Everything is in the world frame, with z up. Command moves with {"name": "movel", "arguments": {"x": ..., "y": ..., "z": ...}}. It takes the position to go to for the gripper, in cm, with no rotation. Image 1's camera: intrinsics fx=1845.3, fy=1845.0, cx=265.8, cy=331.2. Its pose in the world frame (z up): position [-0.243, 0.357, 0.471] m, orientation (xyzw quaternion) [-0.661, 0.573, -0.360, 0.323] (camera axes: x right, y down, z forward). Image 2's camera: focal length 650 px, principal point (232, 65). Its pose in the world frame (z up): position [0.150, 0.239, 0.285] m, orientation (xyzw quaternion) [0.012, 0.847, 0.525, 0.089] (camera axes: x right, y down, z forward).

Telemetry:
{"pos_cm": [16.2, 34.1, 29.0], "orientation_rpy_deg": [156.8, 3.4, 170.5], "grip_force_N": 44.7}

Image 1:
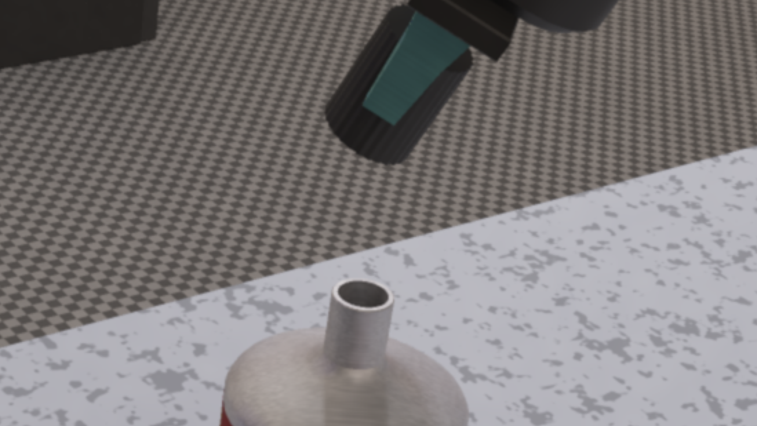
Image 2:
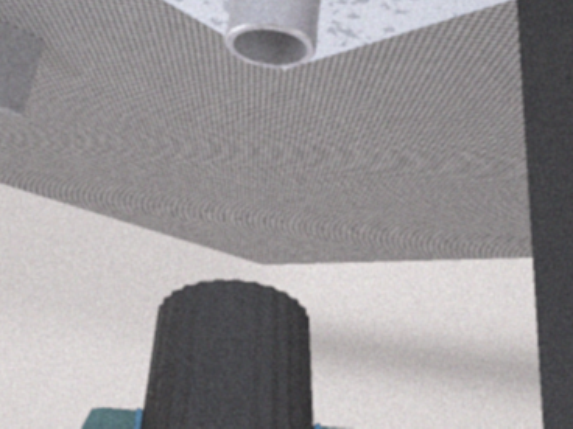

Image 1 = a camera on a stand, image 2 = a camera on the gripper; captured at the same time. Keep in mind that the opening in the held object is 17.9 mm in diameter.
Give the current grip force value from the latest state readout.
44.7 N
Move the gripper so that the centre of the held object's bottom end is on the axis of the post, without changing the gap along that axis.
{"name": "movel", "arguments": {"x": 16.1, "y": 33.6, "z": 29.0}}
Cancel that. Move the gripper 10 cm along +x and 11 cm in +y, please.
{"name": "movel", "arguments": {"x": 26.2, "y": 45.1, "z": 29.0}}
